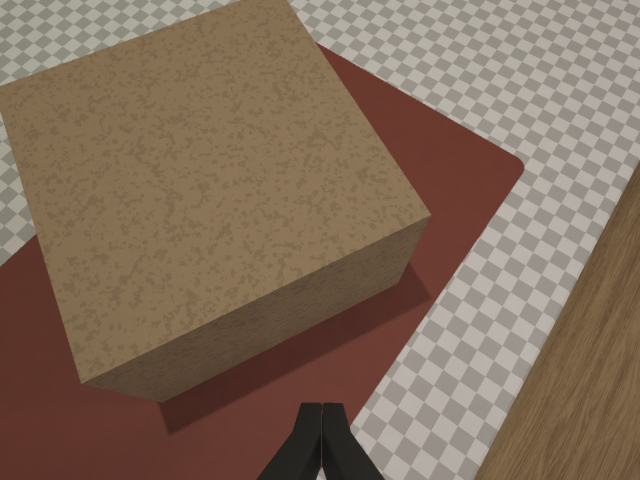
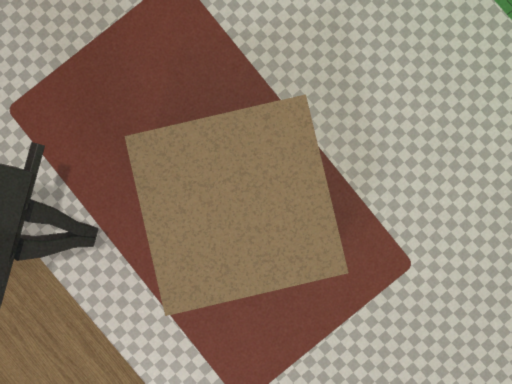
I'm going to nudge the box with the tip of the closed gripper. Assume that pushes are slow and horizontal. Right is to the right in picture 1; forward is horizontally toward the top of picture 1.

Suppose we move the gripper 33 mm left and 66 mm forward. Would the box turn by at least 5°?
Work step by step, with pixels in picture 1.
The push goes from (321, 420) to (243, 254).
In picture 1, it goes mostly up.
The center of mass is at (219, 197). Projected to the push's height, it's at (206, 167).
The push's line passes through the center of mass.
Pushing up, through the center of mass, slides it with almost no turn.
Answer: No.

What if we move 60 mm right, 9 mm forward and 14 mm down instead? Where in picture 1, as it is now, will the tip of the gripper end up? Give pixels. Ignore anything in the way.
(470, 398)

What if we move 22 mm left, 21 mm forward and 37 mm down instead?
(274, 375)
